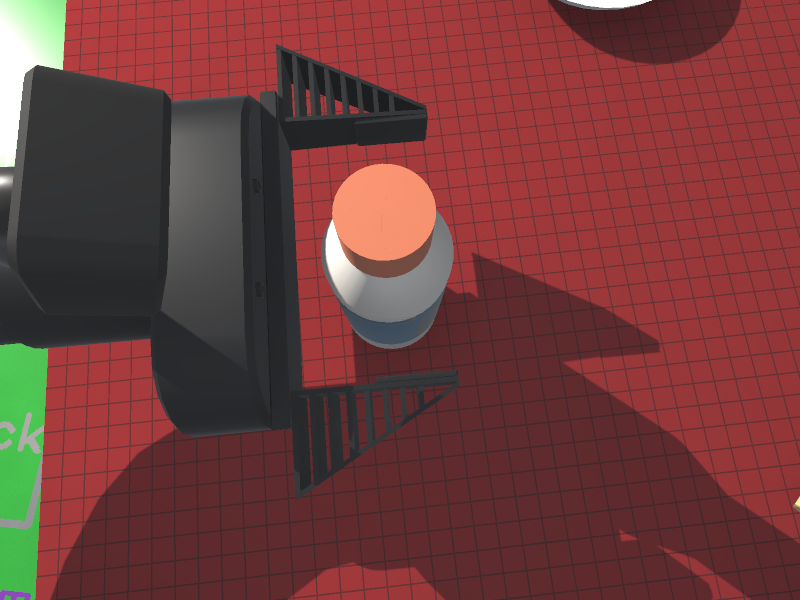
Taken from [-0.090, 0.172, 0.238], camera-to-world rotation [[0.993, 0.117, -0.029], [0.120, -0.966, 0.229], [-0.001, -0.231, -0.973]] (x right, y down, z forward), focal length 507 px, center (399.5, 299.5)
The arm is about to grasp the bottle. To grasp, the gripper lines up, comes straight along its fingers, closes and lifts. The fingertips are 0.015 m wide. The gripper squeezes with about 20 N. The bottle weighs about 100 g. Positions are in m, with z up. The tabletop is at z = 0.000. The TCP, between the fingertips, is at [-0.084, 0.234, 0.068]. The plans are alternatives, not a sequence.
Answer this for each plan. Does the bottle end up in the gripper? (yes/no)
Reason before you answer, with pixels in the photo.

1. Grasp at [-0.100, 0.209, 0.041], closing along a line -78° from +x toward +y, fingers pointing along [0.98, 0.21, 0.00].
Open fingertips: [377, 215] and [396, 439]
Their height above the table: 0.041 m
Way in: clear.
The fingers overlap it by 0.019 m from their tips.
Width at the pads: 0.042 m
Once gripped, the pads press on it about 15° from head-on.
Weight: about 100 g
Center of mass: [389, 275]
The pads can hold that.
Answer: yes

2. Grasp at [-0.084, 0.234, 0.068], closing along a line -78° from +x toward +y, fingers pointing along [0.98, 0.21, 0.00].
Open fingertips: [426, 130] and [455, 371]
Their height above the table: 0.068 m
Way in: clear.
The fingers overlap it by 0.041 m from their tips.
Width at the pads: 0.044 m
Once gripped, the pads press on it head-on.
Weight: about 100 g
Center of mass: [389, 275]
The pads can hold that.
Answer: yes

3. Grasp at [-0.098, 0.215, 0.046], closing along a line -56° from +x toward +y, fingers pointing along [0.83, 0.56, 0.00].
Open fingertips: [344, 209] and [448, 411]
Their height above the table: 0.046 m
Way in: clear.
The fingers overlap it by 0.019 m from their tips.
Width at the pads: 0.042 m
Once gripped, the pads press on it about 15° from head-on.
Weight: about 100 g
Center of mass: [389, 275]
The pads can hold that.
Answer: yes

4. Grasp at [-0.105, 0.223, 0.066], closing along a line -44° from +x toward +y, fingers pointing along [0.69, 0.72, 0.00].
Open fingertips: [299, 178] and [458, 368]
Their height above the table: 0.066 m
Way in: clear.
The fingers overlap it by 0.017 m from their tips.
Width at the pads: 0.042 m
Once gripped, the pads press on it about 15° from head-on.
Weight: about 100 g
Center of mass: [389, 275]
The pads can hold that.
Answer: yes

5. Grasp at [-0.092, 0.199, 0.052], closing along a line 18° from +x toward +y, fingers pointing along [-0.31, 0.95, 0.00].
Open fingertips: [283, 370] and [523, 322]
Their height above the table: 0.052 m
Way in: clear.
Between the pads: nothing. They close 0.007 m short of it.
Answer: no

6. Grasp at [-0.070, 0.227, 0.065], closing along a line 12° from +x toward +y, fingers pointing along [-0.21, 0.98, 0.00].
Open fingertips: [349, 281] and [602, 258]
Their height above the table: 0.065 m
Way in: a finger hits the bottle at [348, 305].
Answer: no
